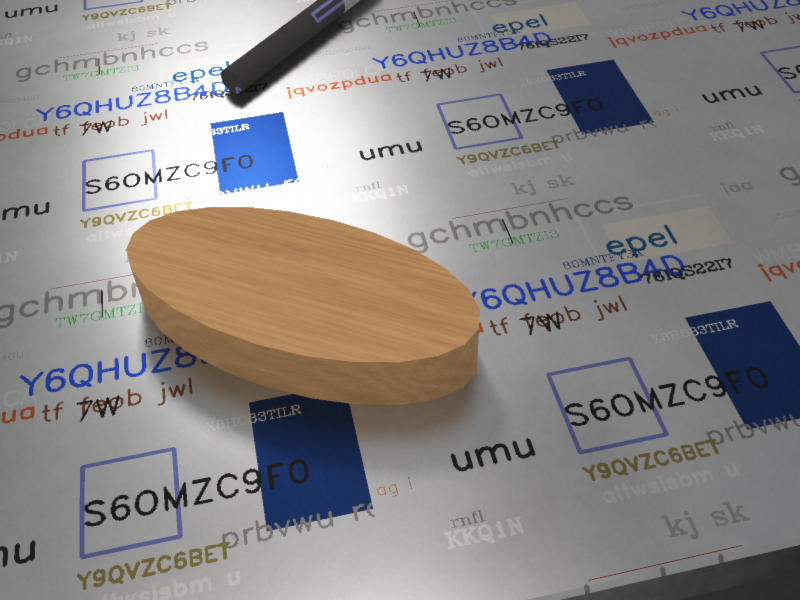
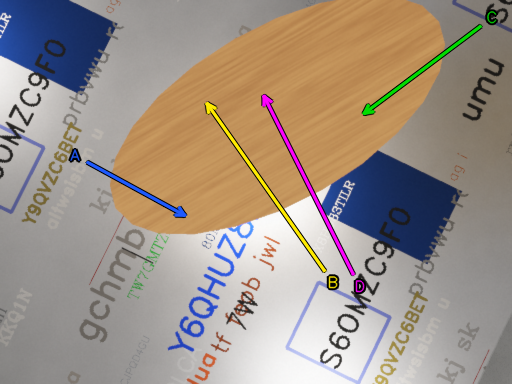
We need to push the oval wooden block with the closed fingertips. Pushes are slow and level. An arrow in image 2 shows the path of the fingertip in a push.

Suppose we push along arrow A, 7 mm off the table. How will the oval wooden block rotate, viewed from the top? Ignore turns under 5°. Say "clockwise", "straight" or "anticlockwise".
anticlockwise

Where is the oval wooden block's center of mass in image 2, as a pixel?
[276, 120]
